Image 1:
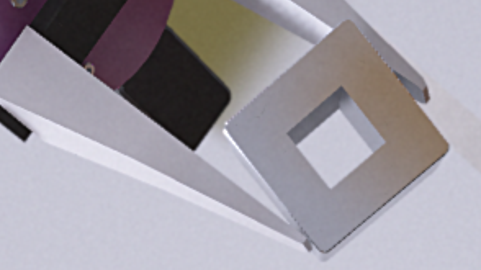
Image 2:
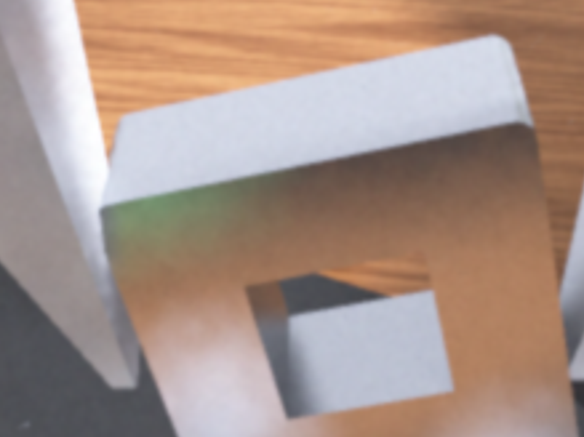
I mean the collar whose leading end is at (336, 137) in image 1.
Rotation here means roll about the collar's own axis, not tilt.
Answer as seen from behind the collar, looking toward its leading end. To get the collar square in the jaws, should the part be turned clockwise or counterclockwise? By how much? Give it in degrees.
Clockwise, 12 deg

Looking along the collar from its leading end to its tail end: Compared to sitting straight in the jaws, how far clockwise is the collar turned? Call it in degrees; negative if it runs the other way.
12
